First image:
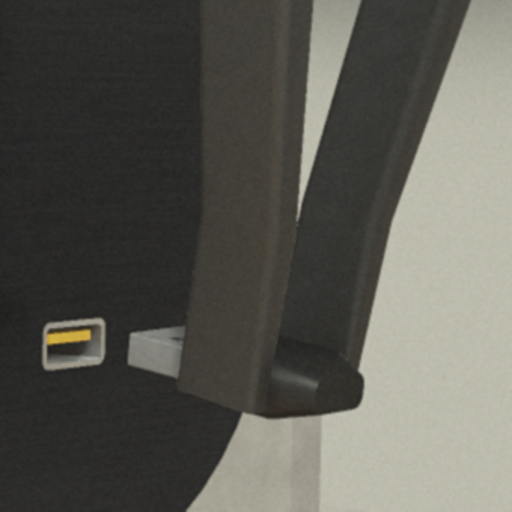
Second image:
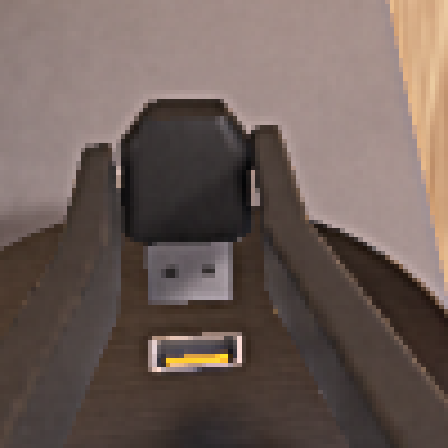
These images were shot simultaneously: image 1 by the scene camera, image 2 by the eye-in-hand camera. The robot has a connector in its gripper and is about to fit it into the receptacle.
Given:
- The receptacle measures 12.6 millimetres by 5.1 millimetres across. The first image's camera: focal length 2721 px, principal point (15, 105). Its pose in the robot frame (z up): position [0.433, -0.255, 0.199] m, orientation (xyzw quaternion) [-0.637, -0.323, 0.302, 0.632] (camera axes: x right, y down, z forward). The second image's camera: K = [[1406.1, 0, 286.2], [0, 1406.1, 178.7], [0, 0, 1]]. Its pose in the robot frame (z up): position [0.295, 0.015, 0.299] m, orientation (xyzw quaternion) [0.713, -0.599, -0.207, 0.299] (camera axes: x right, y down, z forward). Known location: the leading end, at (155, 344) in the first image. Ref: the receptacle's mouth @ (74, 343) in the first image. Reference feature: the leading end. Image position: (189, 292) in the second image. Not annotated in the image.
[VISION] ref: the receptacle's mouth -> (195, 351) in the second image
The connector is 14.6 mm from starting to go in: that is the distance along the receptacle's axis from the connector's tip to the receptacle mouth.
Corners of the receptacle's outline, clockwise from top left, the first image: (46, 328), (101, 323), (100, 358), (45, 364)
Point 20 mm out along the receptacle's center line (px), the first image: (188, 356)
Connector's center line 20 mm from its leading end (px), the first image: (269, 375)
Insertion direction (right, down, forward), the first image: [-0.77, -0.03, 0.64]
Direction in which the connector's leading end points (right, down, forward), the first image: [-0.73, -0.14, 0.67]
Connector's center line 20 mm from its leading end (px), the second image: (187, 180)
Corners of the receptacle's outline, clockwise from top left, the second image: (154, 342), (236, 336), (237, 361), (154, 367)
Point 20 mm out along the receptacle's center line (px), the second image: (185, 260)
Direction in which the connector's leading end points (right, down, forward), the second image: [-0.02, 0.81, 0.59]
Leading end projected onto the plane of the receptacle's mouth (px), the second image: (196, 357)
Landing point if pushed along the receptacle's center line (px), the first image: (73, 336)
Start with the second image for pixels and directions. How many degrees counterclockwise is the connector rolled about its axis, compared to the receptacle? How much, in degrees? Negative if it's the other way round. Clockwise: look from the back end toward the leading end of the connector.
1.7
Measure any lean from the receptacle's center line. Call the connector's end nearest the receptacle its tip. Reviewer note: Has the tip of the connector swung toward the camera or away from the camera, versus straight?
The tip has swung 6.3° toward the camera.
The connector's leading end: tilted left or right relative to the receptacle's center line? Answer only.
Left
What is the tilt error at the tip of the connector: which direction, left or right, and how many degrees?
Left, 3.8°
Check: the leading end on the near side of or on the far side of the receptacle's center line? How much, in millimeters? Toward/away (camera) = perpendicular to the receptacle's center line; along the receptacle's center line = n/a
1 mm to the near side
